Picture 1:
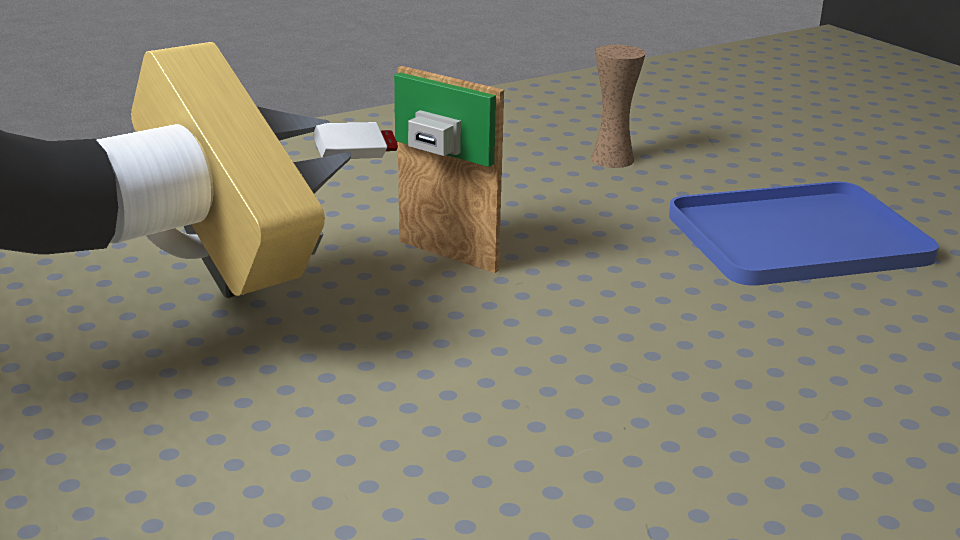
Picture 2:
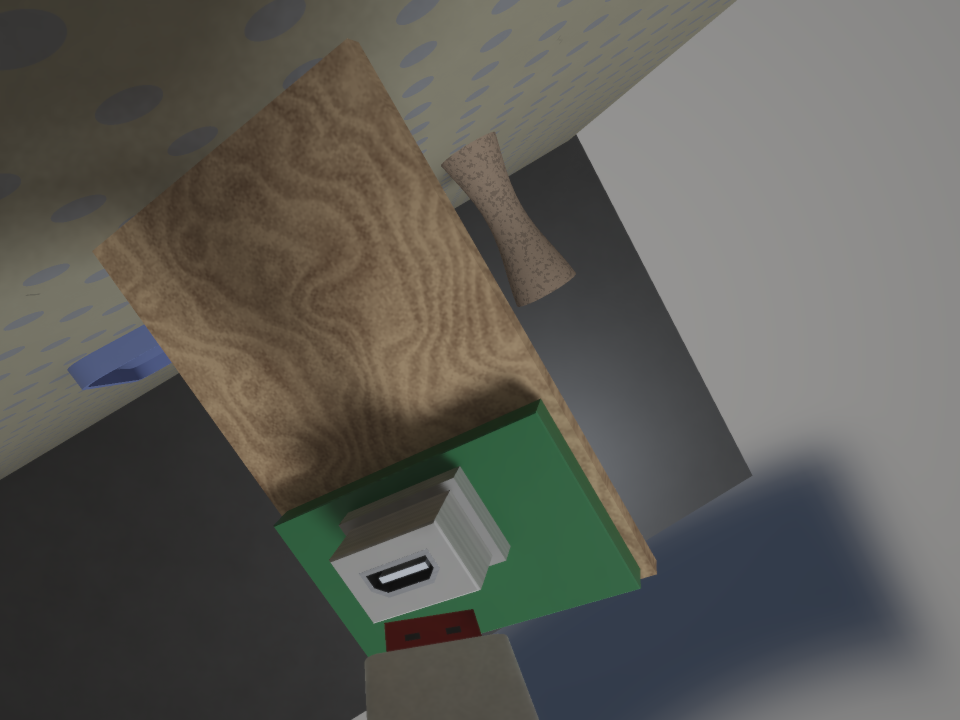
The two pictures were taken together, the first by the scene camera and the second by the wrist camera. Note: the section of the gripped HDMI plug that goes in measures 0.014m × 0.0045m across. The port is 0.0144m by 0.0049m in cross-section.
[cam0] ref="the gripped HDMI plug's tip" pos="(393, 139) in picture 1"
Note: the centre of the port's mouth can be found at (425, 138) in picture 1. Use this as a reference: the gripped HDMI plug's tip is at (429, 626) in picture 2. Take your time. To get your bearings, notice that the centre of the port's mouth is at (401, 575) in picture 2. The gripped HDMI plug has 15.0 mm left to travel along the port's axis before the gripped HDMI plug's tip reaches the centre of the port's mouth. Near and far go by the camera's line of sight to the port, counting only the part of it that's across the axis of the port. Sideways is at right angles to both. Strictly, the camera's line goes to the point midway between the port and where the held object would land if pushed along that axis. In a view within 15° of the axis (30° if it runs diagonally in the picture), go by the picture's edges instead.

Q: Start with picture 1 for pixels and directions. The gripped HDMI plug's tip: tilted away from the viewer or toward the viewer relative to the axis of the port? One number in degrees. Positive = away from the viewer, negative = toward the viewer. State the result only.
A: -19
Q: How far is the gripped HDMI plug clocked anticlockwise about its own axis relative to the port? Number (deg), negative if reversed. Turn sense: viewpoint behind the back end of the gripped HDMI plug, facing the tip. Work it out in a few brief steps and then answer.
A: Across its tip, its midline runs from (389, 130) to (397, 148)
Matched to the port, that would run from (388, 135) to (399, 142)
So it's rolled about 31° clockwise
Answer: -31
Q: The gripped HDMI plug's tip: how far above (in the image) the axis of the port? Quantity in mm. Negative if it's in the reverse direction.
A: +7.3
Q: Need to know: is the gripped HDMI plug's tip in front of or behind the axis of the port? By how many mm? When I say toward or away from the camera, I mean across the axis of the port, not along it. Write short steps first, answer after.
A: Picture 1: tip at (393, 139), port at (425, 138)
Picture 2: tip at (429, 626), port at (401, 575)
Let g be the gap along the axis, d the offset away from picture 1's camera, and s the offset downward in picture 1
s ≈ -7.3 mm
In picture 1 it looks 16.9 mm out along the axis: 0.66 g + 0.75 d + 0.01 s = 16.9
In picture 2 it looks 4.5 mm out along the axis: 0.72 g - 0.69 d - 0.02 s = 4.5
Solving: g = 15.0 mm, d = 9.4 mm
Answer: 9.4 mm behind
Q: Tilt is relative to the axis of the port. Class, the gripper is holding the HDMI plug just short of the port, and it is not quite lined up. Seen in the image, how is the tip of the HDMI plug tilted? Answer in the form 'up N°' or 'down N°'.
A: down 20°
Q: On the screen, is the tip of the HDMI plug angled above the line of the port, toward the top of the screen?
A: No
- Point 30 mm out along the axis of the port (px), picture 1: (393, 153)
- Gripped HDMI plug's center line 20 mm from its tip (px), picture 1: (362, 140)
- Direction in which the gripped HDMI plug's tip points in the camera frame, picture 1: [0.86, -0.08, 0.50]
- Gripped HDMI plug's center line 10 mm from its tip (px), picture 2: (439, 674)
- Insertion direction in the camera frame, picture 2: [0.24, -0.35, 0.91]
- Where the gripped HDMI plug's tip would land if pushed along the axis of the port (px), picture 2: (456, 563)
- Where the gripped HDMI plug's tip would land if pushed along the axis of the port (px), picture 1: (409, 132)
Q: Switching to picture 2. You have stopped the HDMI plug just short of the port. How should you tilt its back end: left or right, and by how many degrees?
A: Left, 22°
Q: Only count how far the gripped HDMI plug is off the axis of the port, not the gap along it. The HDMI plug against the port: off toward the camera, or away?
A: toward the camera
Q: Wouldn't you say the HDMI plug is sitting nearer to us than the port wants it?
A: Yes
